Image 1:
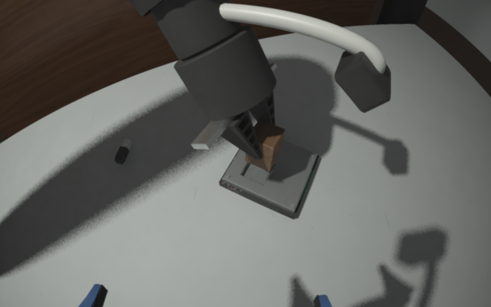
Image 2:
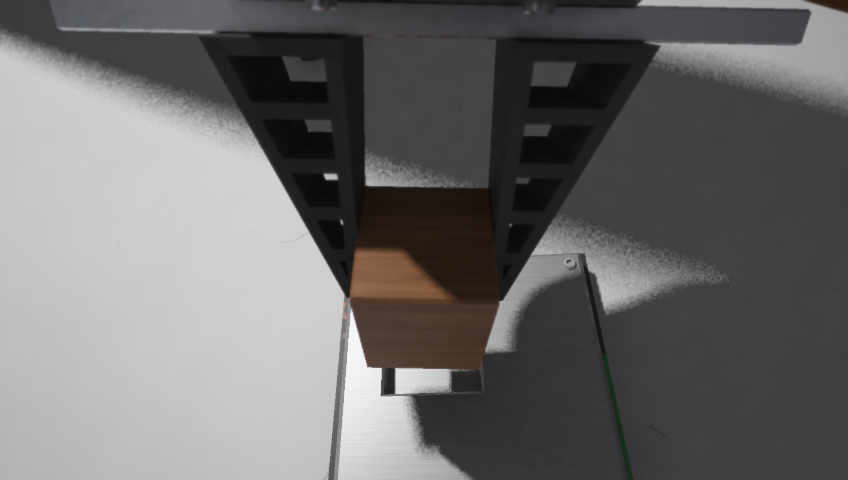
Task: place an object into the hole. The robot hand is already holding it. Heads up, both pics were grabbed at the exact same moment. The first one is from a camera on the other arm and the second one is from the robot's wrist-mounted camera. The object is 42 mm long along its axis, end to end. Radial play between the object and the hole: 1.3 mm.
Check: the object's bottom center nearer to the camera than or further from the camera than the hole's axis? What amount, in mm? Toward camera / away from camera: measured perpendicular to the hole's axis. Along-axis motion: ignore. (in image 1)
Nearer, 1.0 mm
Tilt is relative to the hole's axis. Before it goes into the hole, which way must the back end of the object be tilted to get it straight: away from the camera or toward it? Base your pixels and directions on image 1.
The back end must be tilted 6° toward the camera.
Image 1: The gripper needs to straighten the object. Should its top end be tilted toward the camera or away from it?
toward
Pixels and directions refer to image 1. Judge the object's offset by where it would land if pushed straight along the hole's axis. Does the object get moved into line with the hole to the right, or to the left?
left
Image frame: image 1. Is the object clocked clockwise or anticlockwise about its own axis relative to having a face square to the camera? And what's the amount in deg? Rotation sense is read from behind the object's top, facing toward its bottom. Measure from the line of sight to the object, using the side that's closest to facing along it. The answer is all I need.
Clockwise, 19°
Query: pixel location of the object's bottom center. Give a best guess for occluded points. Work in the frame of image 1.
[262, 157]
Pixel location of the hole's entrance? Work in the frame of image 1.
[258, 169]
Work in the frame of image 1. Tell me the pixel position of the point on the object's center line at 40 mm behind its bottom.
[266, 133]
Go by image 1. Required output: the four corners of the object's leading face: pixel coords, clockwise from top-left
[257, 143], [279, 153], [268, 171], [245, 161]
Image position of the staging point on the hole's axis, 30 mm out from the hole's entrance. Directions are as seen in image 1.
[259, 157]
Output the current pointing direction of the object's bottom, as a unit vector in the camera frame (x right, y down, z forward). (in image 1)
[-0.03, 0.59, 0.81]
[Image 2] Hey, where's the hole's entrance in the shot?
[431, 344]
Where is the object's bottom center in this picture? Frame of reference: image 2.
[424, 318]
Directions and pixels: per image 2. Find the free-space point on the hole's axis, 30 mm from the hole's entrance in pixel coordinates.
[424, 309]
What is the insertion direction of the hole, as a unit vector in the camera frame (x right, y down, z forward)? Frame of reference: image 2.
[0.08, 0.53, 0.85]
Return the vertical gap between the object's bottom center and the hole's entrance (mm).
32.5 mm
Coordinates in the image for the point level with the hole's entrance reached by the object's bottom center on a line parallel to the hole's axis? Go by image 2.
[432, 355]
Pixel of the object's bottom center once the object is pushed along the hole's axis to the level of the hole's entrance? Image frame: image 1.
[261, 170]
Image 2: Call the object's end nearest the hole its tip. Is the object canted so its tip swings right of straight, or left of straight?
Left
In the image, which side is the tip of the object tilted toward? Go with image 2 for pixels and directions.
Left
